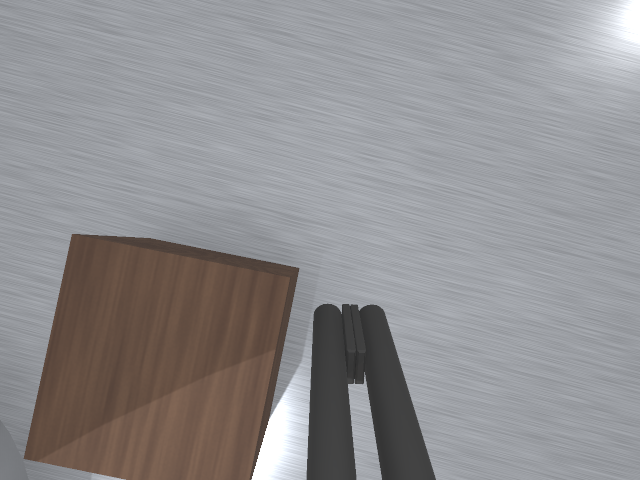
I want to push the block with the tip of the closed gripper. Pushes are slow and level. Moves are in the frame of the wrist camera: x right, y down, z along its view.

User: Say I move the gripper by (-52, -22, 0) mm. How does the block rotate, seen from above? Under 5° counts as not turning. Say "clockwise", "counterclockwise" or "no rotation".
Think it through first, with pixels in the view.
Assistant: The push goes from (349, 318) to (190, 250).
In the view, it goes mostly left.
The center of mass is at (188, 344). Projected to the push's height, it's at (176, 353).
The push's line passes above the center of mass.
Pushing left, above the center of mass, turns it counterclockwise.
Answer: counterclockwise

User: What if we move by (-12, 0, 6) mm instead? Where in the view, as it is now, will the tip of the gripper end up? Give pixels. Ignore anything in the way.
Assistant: (313, 313)

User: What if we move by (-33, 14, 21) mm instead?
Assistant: (259, 341)
